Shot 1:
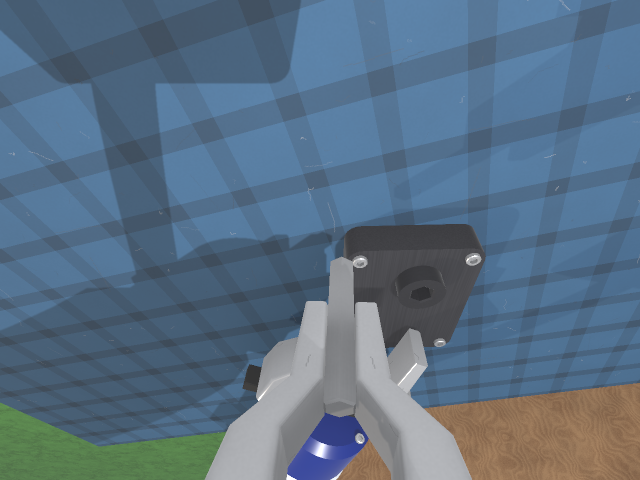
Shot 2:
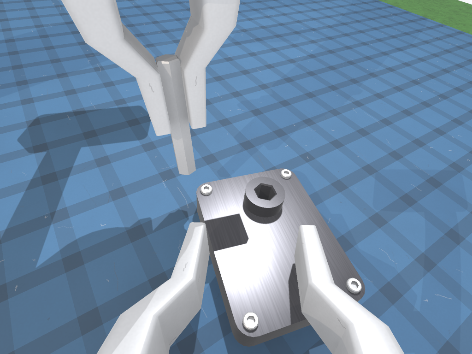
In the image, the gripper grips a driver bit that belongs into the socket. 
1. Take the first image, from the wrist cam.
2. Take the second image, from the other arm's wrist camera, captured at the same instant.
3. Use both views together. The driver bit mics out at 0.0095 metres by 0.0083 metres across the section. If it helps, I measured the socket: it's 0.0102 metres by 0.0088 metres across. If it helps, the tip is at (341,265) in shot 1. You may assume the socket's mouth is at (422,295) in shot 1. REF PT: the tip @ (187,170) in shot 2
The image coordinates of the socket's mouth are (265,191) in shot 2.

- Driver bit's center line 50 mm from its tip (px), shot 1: (339,391)
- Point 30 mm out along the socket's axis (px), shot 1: (439,362)
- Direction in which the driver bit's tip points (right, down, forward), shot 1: [0.06, -0.62, 0.78]
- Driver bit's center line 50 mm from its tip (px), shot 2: (169,70)
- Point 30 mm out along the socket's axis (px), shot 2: (276,144)
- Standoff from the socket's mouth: 1.7 mm
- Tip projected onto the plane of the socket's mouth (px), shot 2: (187,172)
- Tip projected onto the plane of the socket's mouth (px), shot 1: (341,261)
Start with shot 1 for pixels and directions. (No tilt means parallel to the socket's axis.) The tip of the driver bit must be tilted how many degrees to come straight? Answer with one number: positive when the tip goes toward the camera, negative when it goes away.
+7°
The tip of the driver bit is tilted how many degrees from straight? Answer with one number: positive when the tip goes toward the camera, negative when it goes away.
-7°
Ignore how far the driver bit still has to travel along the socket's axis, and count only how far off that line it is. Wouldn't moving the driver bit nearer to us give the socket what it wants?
No
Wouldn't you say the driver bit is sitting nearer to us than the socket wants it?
Yes
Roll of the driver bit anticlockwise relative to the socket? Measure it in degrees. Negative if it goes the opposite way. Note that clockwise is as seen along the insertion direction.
0
